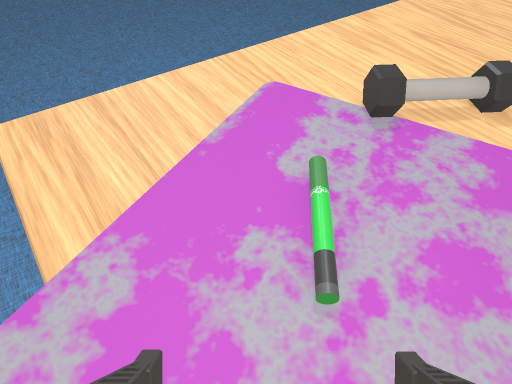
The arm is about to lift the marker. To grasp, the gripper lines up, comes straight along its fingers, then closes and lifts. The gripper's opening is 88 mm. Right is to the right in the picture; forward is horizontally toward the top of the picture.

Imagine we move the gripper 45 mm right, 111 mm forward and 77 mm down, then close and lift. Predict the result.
It's held firmly, and lifts cleanly.
